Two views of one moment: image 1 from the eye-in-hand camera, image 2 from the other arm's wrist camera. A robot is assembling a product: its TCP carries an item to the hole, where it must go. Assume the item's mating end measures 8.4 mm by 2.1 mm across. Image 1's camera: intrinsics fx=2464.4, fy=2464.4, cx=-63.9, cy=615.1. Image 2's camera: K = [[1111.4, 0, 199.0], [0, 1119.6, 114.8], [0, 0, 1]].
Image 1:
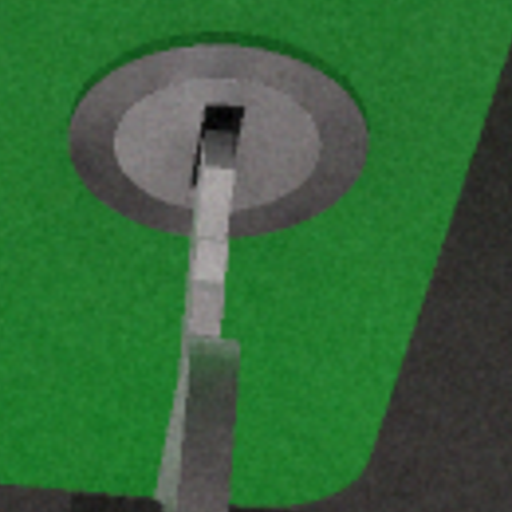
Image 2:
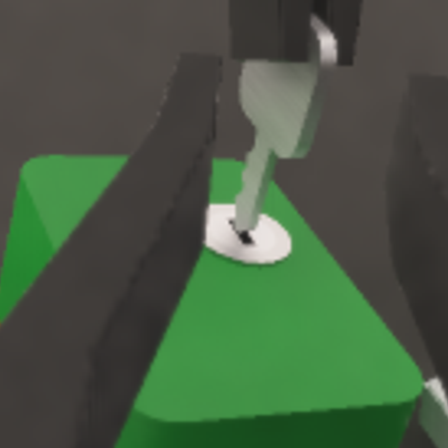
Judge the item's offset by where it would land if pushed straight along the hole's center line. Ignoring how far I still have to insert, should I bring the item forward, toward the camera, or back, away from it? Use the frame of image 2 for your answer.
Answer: I should bring it forward.
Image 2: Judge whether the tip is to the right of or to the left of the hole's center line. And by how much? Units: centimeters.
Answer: left, 0.04 cm
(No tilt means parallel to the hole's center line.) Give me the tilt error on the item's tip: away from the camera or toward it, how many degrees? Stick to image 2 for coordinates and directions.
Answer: Away from the camera, 2°
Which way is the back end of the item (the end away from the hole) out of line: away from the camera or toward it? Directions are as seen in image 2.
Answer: Toward it
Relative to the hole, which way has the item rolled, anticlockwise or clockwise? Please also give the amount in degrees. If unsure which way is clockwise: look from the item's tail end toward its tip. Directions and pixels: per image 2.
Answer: 0°
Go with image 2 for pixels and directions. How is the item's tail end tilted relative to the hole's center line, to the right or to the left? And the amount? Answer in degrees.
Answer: left, 1°
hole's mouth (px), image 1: (217, 146)
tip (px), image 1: (218, 142)
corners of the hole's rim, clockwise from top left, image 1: (205, 102), (245, 106), (228, 189), (189, 185)
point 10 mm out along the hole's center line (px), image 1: (211, 262)
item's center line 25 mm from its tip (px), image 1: (191, 448)
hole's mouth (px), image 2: (241, 232)
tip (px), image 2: (240, 229)
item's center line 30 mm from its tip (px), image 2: (277, 99)
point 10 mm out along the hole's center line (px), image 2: (254, 189)
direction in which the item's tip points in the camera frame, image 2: [-0.22, 0.86, 0.45]
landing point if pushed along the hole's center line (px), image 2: (239, 230)
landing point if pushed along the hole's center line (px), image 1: (218, 140)
